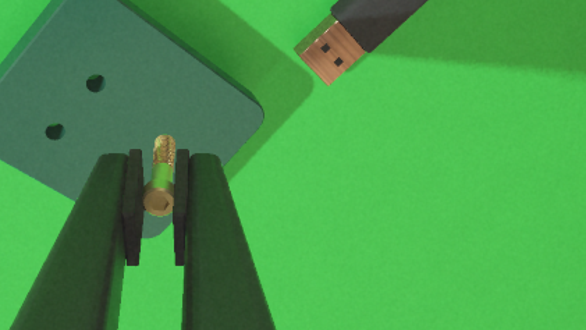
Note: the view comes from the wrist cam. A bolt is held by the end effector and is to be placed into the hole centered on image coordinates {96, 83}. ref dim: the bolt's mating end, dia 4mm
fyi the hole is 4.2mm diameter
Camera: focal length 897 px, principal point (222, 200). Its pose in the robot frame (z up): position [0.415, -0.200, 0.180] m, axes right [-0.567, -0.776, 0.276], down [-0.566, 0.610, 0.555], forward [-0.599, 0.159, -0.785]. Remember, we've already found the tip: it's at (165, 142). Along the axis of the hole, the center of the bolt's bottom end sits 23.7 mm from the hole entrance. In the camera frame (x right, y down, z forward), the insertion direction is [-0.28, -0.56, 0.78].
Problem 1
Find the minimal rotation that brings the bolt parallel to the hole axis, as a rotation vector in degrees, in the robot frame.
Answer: [13, -9, 0]

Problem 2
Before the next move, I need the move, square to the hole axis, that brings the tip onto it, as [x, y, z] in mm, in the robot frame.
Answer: [7.1, 6.3, 0.0]

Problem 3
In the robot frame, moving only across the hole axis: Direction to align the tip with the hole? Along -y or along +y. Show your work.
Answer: Move right ≈ -8.4 mm, along [-0.35, -0.94, 0.00]
Move farther from the camera ≈ -4.5 mm, along [-0.94, 0.35, 0.00]
y: -8.4 × -0.94 + -4.5 × 0.35 = 6.3 mm
So: +y

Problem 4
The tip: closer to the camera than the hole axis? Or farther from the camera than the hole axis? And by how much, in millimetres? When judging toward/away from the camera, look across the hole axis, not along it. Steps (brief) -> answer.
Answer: Tip at (165, 142), hole at (96, 83)
Gap along the axis ≈ 23.7 mm
Pushed straight in, it lands at (140, 86)
Its miss has a component of 18.9 px farther from the camera
Scale that way ≈ 4.21 px/mm
Offset = 18.9 / 4.21 = 4.5 mm
So: 4.5 mm farther

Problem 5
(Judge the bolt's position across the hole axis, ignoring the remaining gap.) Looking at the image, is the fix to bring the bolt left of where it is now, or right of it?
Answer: The fix is to bring it left.

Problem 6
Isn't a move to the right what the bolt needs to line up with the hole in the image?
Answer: No

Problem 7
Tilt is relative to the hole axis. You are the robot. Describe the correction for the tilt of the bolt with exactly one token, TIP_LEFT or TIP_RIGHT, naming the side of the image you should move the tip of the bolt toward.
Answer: TIP_LEFT

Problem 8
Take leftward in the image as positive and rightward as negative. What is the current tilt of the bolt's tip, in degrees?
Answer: -15°

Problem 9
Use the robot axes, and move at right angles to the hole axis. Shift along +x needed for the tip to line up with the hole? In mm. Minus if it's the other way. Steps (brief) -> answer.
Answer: Move right ≈ -8.4 mm, along [-0.35, -0.94, 0.00]
Move farther from the camera ≈ -4.5 mm, along [-0.94, 0.35, 0.00]
x: -8.4 × -0.35 + -4.5 × -0.94 = 7.2 mm
So: 7.2

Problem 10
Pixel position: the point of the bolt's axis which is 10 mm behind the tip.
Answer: (162, 171)

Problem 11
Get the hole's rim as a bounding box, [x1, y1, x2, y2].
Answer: [85, 74, 106, 92]

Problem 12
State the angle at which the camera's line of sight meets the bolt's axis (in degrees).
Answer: 32

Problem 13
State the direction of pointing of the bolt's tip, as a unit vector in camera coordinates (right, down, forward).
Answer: [0.00, -0.58, 0.81]

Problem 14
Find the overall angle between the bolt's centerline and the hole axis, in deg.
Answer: 16
